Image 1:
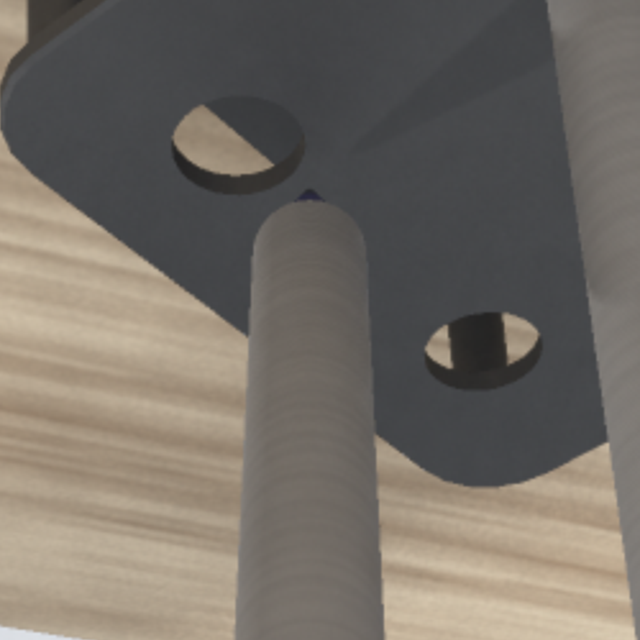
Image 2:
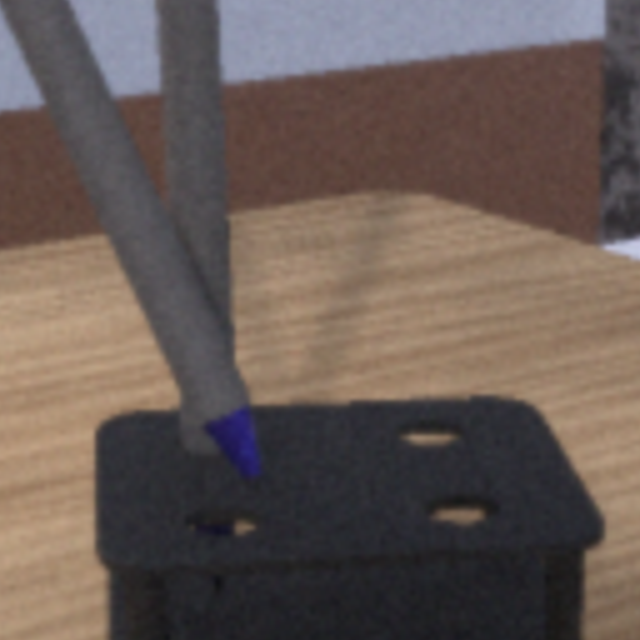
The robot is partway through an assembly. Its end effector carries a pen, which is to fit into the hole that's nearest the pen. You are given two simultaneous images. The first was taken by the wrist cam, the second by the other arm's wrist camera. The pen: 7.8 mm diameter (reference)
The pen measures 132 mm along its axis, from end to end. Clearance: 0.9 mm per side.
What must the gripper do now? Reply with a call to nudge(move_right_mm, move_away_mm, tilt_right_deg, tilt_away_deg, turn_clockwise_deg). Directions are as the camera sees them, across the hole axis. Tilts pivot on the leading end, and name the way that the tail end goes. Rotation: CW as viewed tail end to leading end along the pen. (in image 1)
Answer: nudge(-4.9, -2.8, 2, 26, 0)
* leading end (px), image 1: [309, 193]
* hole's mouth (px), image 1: [238, 146]
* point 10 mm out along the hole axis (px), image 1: [244, 254]
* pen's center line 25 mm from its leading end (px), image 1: [309, 340]
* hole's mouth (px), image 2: [222, 520]
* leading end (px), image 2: [262, 495]
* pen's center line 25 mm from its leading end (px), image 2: [176, 310]
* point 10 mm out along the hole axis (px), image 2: [218, 444]
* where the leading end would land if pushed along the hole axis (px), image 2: [263, 512]
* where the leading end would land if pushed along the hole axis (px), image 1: [307, 170]
